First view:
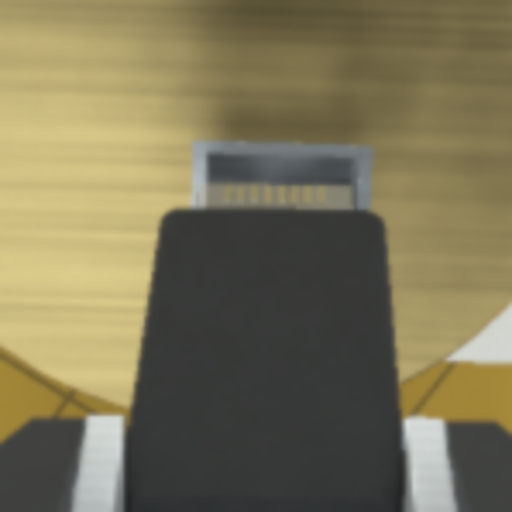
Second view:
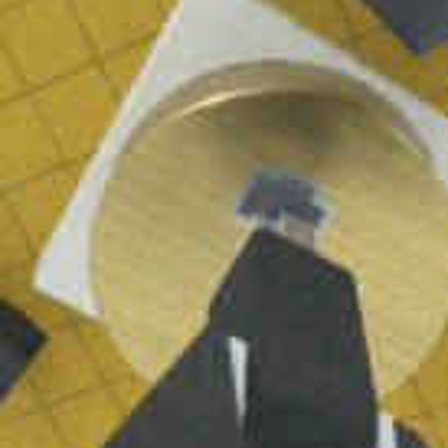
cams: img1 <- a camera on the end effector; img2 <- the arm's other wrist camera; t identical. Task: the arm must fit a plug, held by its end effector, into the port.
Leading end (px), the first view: [274, 224]
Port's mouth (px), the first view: [281, 198]
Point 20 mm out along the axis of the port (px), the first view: [280, 293]
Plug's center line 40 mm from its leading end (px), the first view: [266, 469]
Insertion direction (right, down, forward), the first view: [0.01, -0.27, 0.96]
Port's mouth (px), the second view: [282, 211]
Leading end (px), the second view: [279, 248]
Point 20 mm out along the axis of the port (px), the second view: [282, 263]
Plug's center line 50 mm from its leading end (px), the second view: [286, 429]
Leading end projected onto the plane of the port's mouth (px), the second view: [279, 221]
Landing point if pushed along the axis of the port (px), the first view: [275, 177]
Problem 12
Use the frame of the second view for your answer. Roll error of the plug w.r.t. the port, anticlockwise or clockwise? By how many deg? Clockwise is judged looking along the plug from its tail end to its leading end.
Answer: Anticlockwise, 1°
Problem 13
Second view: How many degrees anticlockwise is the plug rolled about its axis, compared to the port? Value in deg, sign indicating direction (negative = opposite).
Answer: 1
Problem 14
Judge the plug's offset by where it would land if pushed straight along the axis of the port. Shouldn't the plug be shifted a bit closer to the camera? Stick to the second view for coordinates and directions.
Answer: Yes
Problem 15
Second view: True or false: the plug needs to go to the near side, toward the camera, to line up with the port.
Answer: True
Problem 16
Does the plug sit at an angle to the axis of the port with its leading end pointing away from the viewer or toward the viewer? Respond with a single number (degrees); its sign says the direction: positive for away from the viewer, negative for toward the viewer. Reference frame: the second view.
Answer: 0
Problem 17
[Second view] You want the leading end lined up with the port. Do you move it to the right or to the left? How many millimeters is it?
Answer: Right, 0.5 mm
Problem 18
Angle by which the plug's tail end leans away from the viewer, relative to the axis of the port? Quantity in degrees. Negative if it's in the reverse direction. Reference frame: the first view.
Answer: 1
